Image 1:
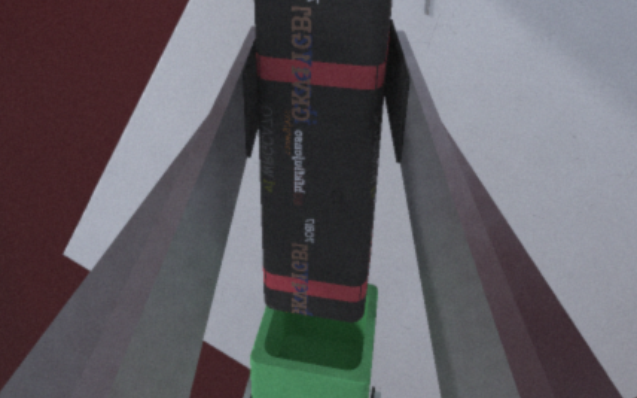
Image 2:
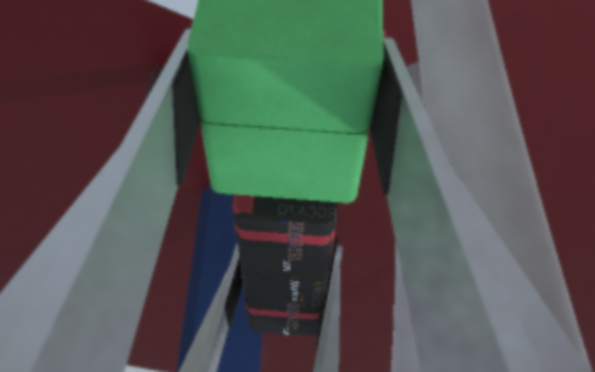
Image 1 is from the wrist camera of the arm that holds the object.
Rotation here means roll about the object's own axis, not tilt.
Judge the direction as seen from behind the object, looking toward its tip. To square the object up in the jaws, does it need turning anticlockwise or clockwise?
anticlockwise
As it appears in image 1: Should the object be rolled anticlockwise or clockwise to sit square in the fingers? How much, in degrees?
anticlockwise, 8 deg
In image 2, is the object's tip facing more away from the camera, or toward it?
toward
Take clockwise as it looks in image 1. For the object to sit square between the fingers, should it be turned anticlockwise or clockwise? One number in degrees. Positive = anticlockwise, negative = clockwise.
8
